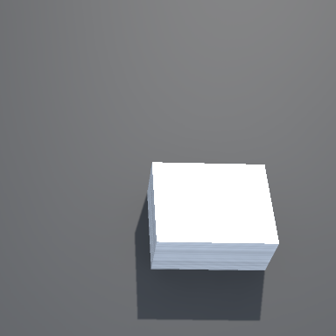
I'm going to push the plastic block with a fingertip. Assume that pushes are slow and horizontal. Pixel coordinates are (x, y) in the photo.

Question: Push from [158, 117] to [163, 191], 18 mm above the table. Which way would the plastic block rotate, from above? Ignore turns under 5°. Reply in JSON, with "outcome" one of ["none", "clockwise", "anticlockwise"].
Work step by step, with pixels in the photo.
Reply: In the photo, it goes mostly down.
The center of mass is at [208, 216]. Projected to the push's height, it's at [211, 207].
The push's line passes left of the center of mass.
Pushing down, left of the center of mass, turns it counterclockwise.
Answer: {"outcome": "anticlockwise"}
